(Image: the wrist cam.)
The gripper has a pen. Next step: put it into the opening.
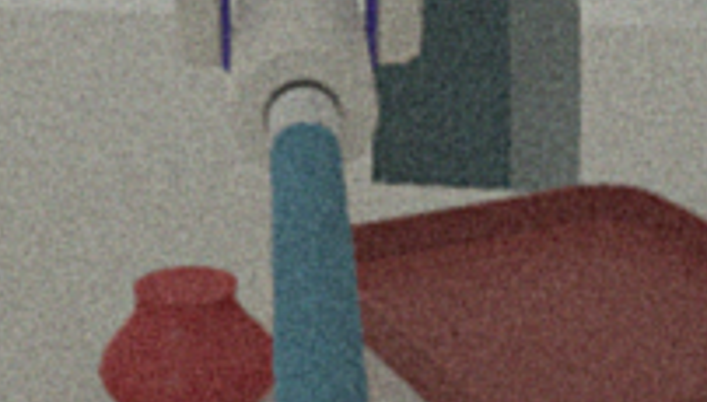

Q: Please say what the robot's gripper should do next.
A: It's lined up and straight, so guide it straight in.
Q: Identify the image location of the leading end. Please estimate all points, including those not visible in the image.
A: (303, 116)
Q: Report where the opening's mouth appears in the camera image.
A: (303, 115)
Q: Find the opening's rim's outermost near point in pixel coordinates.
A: (301, 83)
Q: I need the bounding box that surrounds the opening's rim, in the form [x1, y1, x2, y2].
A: [267, 83, 339, 147]
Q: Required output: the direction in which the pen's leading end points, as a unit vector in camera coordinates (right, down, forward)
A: [0.01, -0.34, 0.94]
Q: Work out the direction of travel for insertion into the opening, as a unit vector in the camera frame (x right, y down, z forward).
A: [0.01, -0.34, 0.94]
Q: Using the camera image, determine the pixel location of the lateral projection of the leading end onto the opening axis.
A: (303, 116)
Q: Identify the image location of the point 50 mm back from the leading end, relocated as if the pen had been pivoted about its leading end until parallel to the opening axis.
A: (316, 322)
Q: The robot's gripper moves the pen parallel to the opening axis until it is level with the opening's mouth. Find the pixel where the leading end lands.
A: (303, 115)
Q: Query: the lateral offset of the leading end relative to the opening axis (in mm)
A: 0 mm
